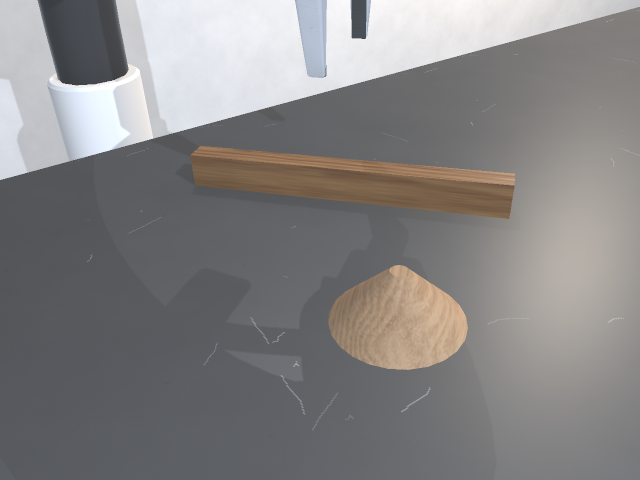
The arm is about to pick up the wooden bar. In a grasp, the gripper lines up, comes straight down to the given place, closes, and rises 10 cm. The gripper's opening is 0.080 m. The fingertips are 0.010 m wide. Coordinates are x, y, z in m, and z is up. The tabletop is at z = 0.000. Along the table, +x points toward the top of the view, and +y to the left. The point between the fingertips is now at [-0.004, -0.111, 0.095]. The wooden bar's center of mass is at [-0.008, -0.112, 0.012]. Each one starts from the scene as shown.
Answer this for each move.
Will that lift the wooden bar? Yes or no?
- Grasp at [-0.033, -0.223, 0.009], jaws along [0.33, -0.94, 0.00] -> No
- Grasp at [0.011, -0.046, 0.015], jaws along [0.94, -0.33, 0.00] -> Yes
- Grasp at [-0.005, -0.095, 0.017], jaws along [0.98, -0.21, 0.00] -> Yes
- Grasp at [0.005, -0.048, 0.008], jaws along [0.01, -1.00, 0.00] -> No
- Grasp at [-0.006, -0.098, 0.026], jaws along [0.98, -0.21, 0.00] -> No
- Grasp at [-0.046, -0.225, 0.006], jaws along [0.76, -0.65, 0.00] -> No
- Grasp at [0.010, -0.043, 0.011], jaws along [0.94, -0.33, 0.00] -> Yes
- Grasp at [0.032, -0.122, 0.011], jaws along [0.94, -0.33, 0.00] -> No
